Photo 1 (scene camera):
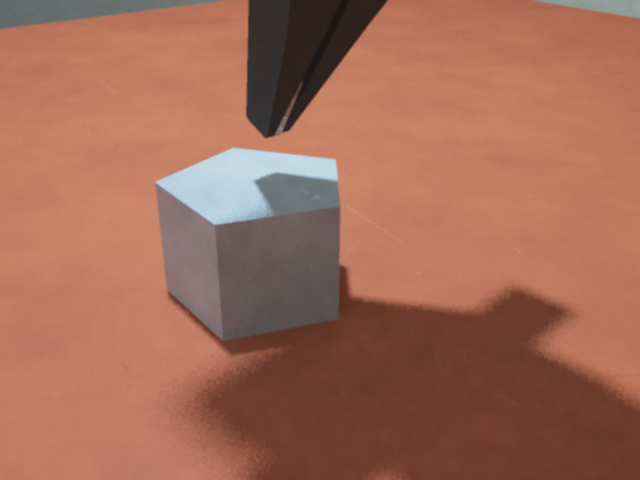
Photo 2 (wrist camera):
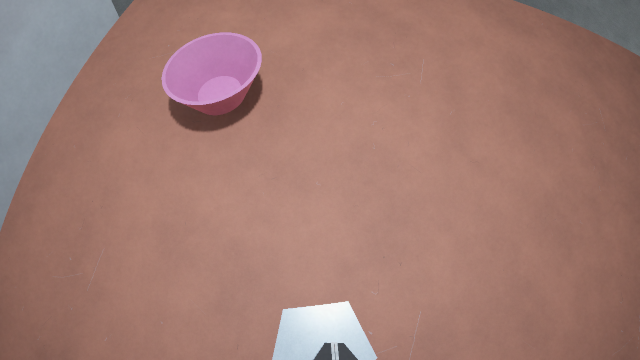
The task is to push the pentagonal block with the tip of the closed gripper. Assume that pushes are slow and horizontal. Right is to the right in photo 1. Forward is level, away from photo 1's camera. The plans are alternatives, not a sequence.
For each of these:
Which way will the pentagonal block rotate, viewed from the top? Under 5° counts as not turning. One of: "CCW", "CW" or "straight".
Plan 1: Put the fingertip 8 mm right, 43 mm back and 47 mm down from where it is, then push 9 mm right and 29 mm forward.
CCW
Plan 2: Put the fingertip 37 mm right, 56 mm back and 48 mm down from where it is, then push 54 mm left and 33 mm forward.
CW
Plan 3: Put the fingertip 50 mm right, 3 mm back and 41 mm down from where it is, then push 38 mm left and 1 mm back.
straight
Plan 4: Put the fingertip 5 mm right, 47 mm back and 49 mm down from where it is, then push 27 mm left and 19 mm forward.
CW
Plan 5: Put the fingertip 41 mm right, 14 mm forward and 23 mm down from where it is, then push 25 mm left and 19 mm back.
CW
